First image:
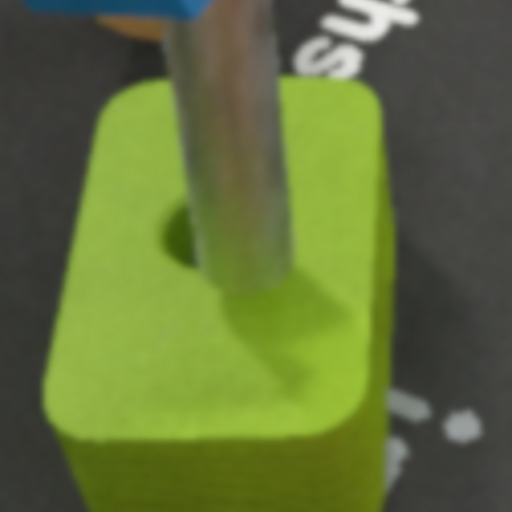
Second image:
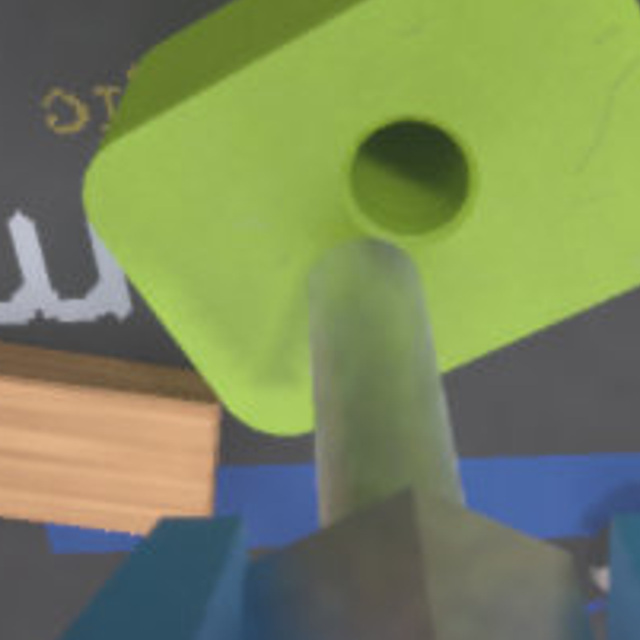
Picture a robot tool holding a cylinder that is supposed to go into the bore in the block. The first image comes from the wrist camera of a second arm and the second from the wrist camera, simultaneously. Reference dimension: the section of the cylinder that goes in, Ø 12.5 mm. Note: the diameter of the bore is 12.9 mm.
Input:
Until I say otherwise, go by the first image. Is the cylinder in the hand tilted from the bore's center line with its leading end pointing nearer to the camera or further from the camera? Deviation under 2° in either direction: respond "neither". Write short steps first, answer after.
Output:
Leading end at x=248, y=266
30 mm back along its center line: x=226, y=92
If it were straight, that would be at x=211, y=107
The difference has a component of 12.2 px further from the camera
At about 6.12 px/mm, that's 12.2 / 6.12 = 2.0 mm
Its tail end leans asin(2.0 / 30) = 4° that way, so its leading end points nearer to the camera
Final answer: Nearer
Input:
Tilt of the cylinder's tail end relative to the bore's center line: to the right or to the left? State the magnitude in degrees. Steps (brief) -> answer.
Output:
Leading end at x=248, y=266
30 mm back along its center line: x=226, y=92
If it were straight, that would be at x=211, y=107
The difference has a component of 18.7 px to the right
At about 8.68 px/mm, that's 18.7 / 8.68 = 2.2 mm
Its tail end leans asin(2.2 / 30) = 4° that way, so its leading end points to the left
Final answer: 4° right
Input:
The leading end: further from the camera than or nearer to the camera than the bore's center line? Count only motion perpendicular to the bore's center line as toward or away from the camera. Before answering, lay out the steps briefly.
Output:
The first image: leading end at x=248, y=266, bore at x=209, y=227
The second image: leading end at x=363, y=283, bore at x=409, y=183
Let g be the gap along the axis, d the offset away from the first image's camera, and s the offset to the right in the first image
s ≈ 3.7 mm
In the first image it looks -6.0 mm out along the axis: 0.65 g + 0.76 d - 0.01 s = -6.0
In the second image it looks 10.5 mm out along the axis: 0.41 g - 0.65 d + 0.64 s = 10.5
Solving: g = 3.1 mm, d = -10.5 mm
Final answer: Nearer
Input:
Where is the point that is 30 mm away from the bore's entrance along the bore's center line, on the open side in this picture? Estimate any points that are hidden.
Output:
x=170, y=72
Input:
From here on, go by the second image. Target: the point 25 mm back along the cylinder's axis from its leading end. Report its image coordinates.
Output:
x=380, y=415
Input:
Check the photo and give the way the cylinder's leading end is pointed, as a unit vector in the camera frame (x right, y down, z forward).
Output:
[-0.10, -0.67, 0.74]
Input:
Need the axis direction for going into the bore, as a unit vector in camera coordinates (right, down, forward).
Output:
[-0.01, -0.67, 0.74]
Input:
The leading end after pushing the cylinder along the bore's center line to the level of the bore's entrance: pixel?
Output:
x=364, y=269
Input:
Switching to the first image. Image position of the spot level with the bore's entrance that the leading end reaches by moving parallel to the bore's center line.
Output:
x=251, y=280
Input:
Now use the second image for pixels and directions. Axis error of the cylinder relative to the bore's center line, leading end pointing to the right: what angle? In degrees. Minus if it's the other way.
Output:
-6
